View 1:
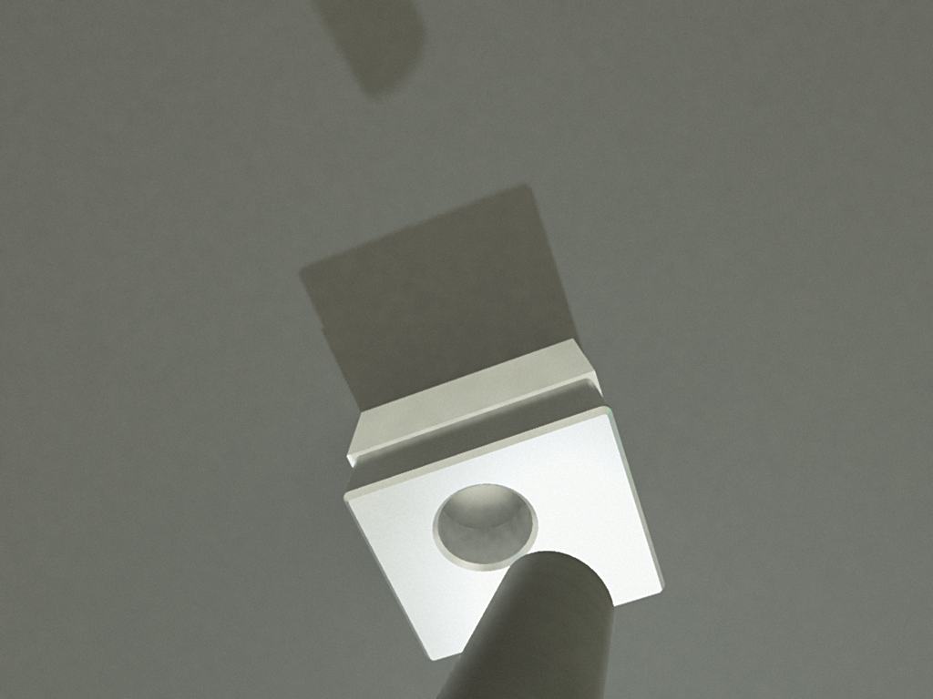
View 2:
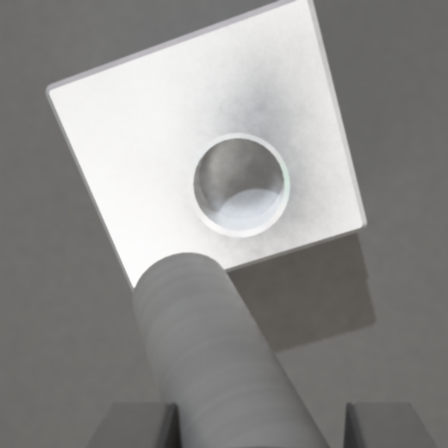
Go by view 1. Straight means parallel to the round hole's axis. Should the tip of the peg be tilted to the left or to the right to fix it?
The tip should be tilted to the left.
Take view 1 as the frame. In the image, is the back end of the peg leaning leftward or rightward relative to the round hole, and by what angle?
Leftward, 19°
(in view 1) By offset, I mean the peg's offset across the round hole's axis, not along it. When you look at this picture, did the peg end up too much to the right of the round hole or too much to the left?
right
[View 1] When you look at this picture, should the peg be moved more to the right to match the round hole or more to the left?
left
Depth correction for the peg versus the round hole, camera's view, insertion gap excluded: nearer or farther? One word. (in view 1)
farther
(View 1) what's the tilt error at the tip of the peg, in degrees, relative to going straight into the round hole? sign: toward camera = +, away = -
-17°
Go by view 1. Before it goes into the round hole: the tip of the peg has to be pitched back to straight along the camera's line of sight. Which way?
Toward the lens
